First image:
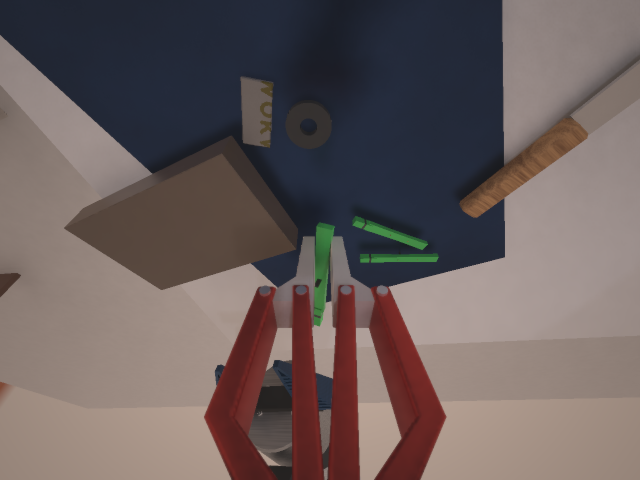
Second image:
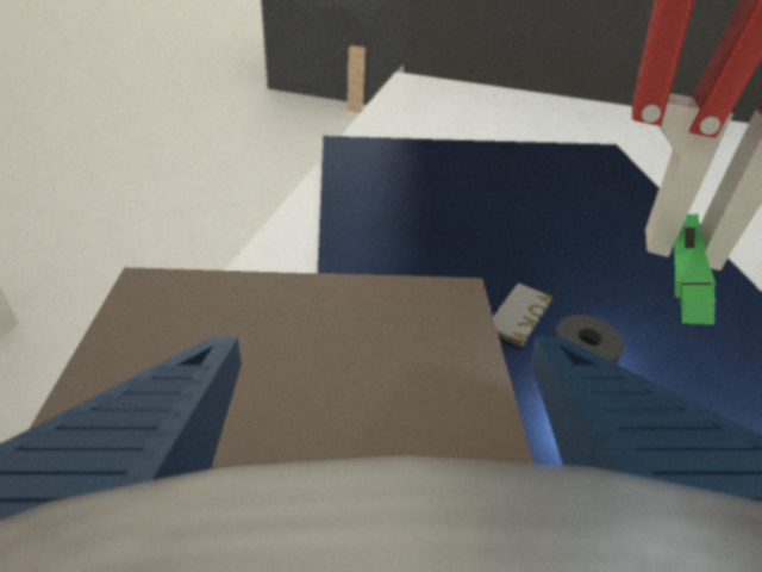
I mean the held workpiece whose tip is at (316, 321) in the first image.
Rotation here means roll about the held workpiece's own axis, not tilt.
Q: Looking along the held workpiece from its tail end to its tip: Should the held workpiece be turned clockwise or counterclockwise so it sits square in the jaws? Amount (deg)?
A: 19.3 degrees counterclockwise
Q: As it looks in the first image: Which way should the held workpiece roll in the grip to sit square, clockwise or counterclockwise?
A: counterclockwise
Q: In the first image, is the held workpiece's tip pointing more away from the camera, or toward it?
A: away
